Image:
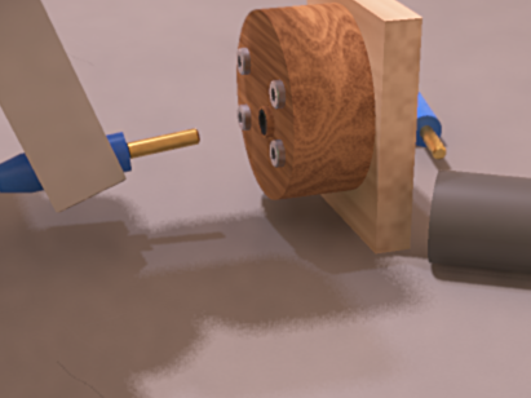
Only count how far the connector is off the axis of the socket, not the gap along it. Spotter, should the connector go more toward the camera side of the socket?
Yes

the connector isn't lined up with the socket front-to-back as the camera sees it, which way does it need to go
forward, toward the camera

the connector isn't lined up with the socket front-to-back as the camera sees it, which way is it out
back, away from the camera

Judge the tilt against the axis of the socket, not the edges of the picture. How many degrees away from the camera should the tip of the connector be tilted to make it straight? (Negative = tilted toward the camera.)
5.9°

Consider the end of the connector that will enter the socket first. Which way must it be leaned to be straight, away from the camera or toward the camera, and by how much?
Away from the camera, 5.9°

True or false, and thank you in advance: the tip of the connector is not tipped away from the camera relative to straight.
True

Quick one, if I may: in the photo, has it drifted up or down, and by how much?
Down, 2 mm

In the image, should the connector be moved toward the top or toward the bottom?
Top

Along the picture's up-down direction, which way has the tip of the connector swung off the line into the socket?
Upward

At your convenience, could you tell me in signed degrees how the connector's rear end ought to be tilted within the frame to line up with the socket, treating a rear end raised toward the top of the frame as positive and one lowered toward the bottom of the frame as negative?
+5.8°

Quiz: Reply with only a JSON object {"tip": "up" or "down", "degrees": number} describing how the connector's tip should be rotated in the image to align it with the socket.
{"tip": "down", "degrees": 5.8}
